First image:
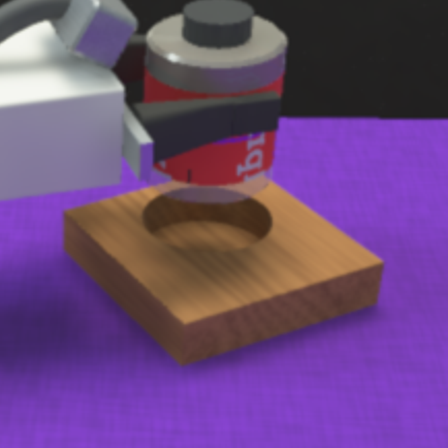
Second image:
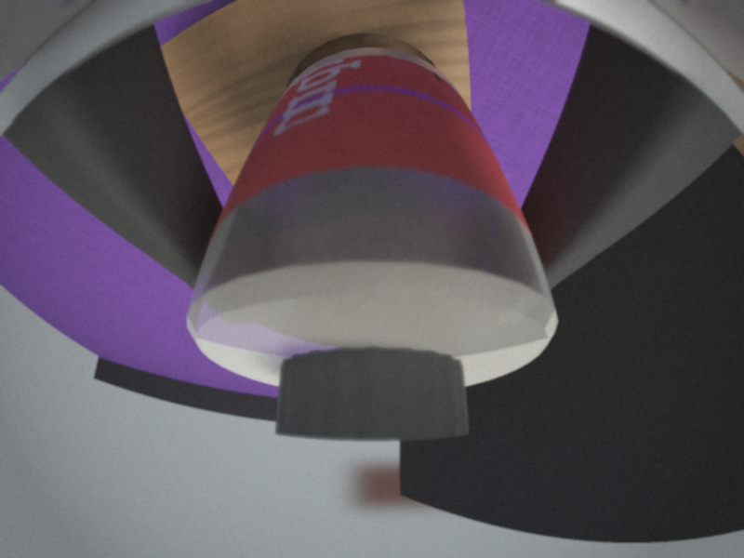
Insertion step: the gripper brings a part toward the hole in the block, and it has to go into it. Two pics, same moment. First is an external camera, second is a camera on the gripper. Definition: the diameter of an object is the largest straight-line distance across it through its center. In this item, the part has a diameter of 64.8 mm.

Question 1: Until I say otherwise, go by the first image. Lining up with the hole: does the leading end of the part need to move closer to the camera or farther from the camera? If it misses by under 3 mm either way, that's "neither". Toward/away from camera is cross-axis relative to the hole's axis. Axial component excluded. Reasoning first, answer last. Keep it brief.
The first image: leading end at [205, 174], hole at [206, 217]
The second image: leading end at [371, 139], hole at [365, 112]
Let g be the gap along the axis, d the offset away from the first image's camera, and s the offset to the right in the first image
s ≈ -2.2 mm
In the first image it looks 21.9 mm out along the axis: 0.87 g + 0.5 d = 21.9
In the second image it looks 2.3 mm across the axis (right is positive): 0.94 d - 0.34 s = 2.3
Solving: g = 24.2 mm, d = 1.7 mm
Final answer: neither
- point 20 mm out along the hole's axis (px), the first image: [209, 183]
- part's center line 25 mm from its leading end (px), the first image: [209, 128]
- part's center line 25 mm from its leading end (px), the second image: [371, 187]
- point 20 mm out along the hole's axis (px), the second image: [364, 136]
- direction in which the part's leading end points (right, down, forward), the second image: [0.00, -0.86, 0.51]
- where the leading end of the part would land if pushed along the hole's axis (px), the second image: [371, 109]
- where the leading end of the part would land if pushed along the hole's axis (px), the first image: [202, 216]

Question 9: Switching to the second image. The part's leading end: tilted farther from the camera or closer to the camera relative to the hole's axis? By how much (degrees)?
0 degrees

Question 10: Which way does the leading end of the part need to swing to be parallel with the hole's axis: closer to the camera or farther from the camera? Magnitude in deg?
0 degrees
